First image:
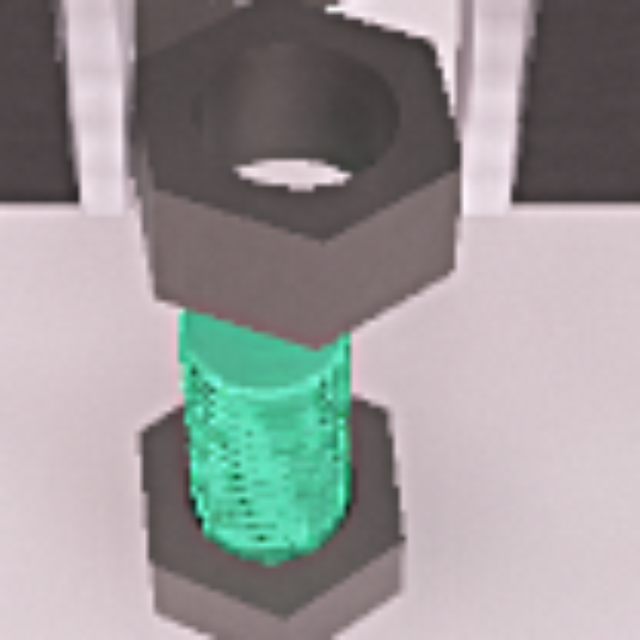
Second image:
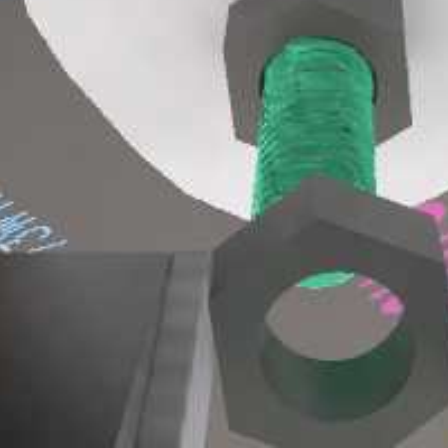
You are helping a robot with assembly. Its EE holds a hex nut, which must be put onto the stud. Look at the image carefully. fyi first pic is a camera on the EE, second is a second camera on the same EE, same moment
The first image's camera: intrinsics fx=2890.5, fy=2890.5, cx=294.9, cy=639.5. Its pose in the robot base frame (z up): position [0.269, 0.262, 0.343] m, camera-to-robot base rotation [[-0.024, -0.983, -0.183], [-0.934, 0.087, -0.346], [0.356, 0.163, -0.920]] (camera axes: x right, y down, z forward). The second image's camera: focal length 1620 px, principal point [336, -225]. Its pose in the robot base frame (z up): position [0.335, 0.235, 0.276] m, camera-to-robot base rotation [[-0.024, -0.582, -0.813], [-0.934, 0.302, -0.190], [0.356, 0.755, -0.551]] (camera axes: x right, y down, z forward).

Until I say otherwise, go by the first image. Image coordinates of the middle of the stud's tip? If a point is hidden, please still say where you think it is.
[264, 318]
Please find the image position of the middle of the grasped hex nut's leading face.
[291, 229]
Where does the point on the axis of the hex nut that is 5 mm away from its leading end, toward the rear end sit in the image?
[296, 115]
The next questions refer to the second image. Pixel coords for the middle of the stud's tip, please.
[313, 238]
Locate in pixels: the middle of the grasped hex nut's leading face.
[332, 291]
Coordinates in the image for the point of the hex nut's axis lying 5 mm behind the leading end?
[337, 346]
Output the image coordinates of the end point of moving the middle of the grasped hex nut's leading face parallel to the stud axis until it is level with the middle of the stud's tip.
[333, 225]
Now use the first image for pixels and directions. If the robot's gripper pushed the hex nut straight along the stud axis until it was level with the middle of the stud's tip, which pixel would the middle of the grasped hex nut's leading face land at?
[292, 300]
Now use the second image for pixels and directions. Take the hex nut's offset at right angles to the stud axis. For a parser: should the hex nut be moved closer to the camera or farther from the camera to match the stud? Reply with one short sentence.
It should be moved farther from the camera.
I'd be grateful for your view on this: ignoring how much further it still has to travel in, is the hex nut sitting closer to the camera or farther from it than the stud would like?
closer
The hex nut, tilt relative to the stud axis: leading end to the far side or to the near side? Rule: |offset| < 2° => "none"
far side
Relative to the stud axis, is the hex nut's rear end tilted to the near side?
yes
